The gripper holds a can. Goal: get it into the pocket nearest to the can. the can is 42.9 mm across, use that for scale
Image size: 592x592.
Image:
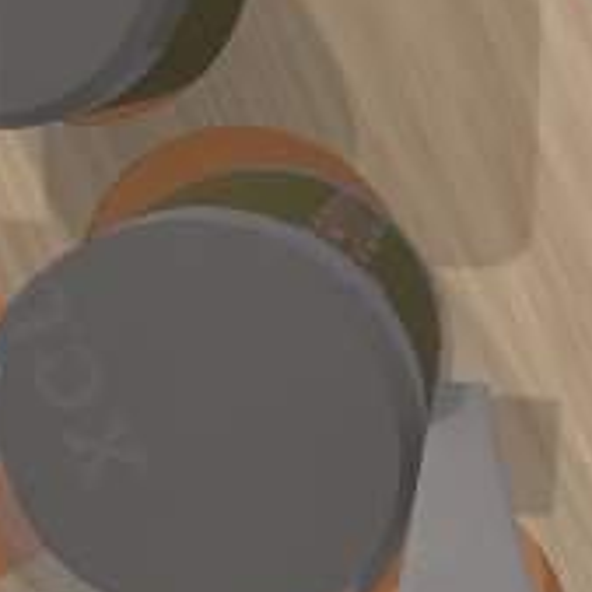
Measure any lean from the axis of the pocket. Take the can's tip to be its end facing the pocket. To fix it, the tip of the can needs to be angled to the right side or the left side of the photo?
It needs to be angled to the right side.
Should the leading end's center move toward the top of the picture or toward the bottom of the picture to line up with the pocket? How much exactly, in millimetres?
1.9 mm up
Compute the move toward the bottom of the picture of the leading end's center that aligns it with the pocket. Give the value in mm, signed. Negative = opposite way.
-1.9
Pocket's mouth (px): [244, 298]
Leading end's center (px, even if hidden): [273, 331]
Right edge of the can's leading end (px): [426, 334]
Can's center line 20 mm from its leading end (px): [245, 372]
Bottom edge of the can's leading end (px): [275, 478]
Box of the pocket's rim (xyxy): [78, 124, 416, 465]
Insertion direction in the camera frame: [0.16, -0.18, 0.97]
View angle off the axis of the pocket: 20°
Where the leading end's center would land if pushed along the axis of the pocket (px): [291, 314]
